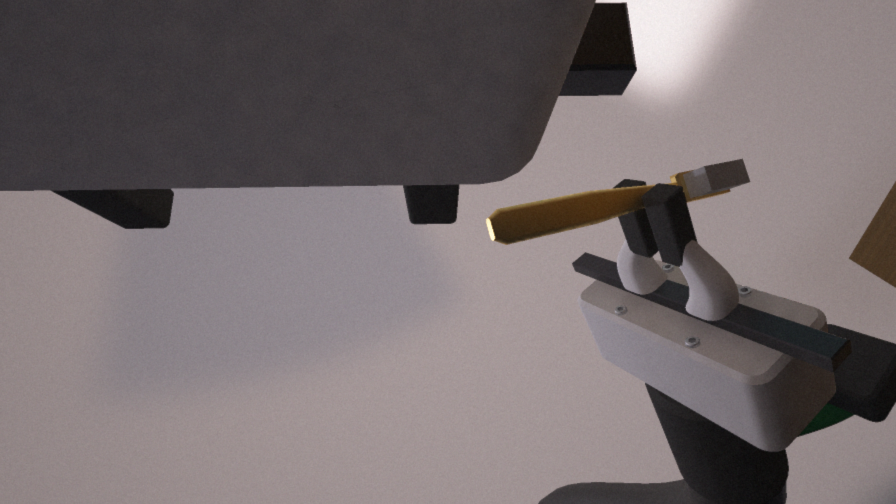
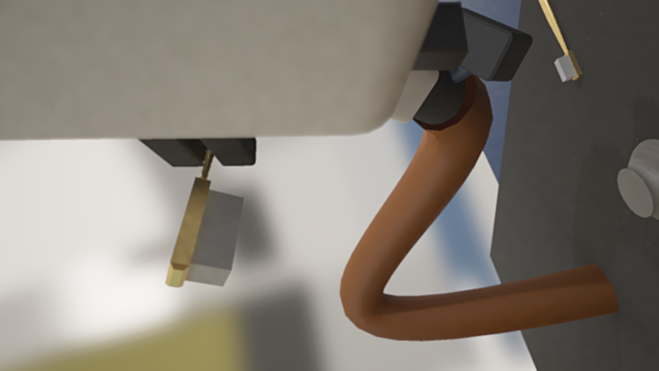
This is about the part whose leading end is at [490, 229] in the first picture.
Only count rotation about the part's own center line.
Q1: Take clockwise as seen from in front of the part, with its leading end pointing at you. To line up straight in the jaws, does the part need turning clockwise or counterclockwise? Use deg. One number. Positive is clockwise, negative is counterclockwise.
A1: 25
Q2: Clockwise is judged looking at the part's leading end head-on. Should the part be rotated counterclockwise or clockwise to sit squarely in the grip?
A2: Clockwise
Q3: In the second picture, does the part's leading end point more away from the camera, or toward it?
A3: Away
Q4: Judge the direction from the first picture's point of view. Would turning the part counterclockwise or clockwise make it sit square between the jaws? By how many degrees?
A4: Clockwise, 25°
